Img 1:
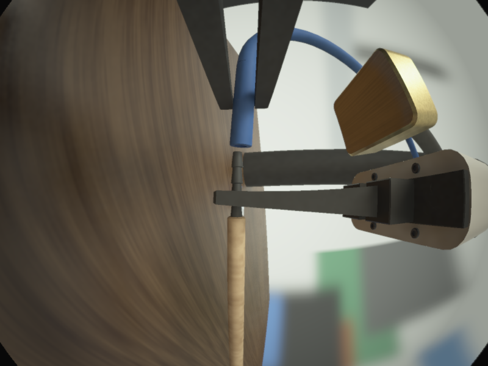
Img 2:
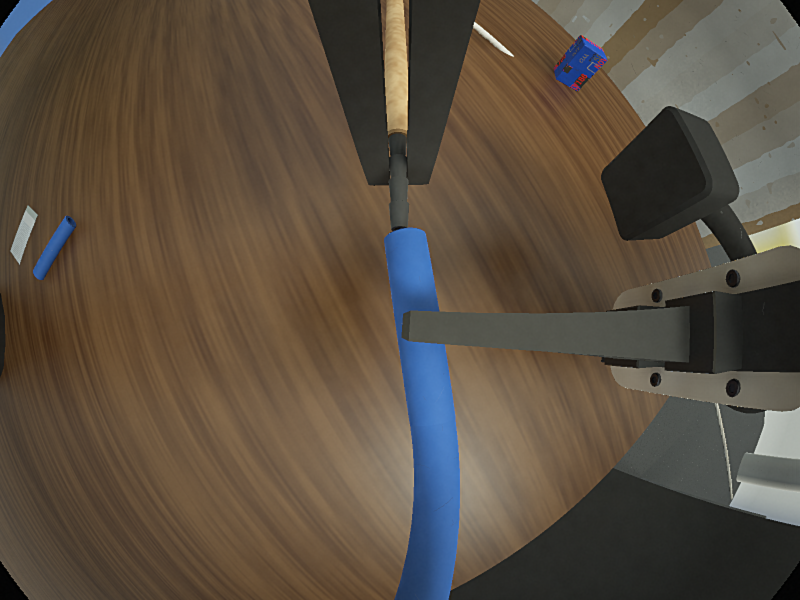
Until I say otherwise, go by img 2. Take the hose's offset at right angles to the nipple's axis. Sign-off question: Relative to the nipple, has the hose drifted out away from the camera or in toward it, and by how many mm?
In toward the camera, 1.3 mm
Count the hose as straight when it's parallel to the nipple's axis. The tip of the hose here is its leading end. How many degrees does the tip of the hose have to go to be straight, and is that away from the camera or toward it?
3°, toward the camera
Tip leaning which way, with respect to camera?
Away from the camera.
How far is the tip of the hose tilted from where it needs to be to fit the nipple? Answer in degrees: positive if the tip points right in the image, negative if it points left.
-7°
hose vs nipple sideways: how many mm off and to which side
1.1 mm, right
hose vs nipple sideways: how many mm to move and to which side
1.1 mm, left
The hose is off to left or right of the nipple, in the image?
Right
